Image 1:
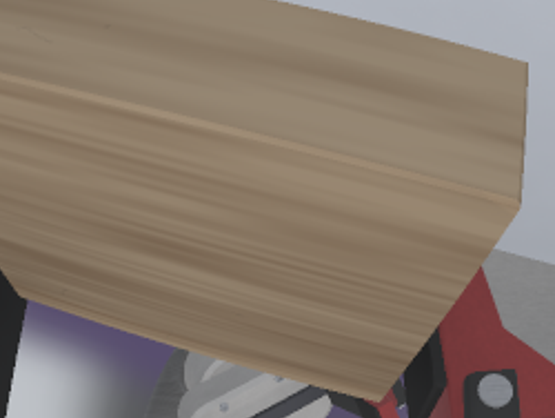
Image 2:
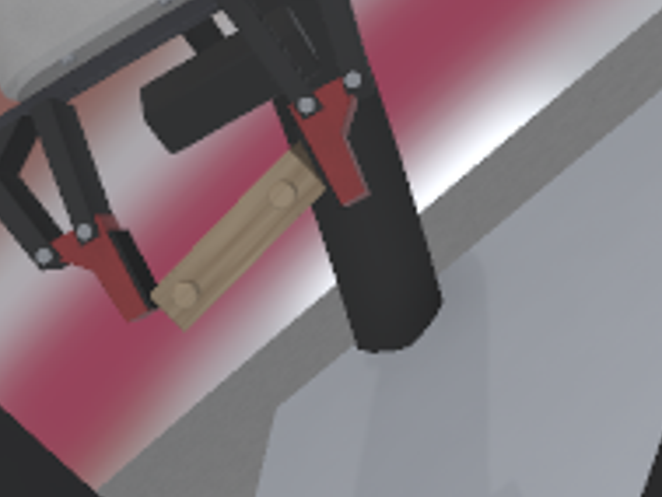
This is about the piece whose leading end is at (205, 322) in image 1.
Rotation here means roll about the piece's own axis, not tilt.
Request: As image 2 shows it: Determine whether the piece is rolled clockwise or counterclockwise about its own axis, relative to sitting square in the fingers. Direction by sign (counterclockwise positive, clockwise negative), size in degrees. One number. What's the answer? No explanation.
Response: 17
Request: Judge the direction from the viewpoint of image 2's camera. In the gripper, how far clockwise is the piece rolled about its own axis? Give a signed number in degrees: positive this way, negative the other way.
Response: -17
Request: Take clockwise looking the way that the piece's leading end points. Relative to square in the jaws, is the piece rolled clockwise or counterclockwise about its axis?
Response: Clockwise
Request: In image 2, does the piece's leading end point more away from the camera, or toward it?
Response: Toward
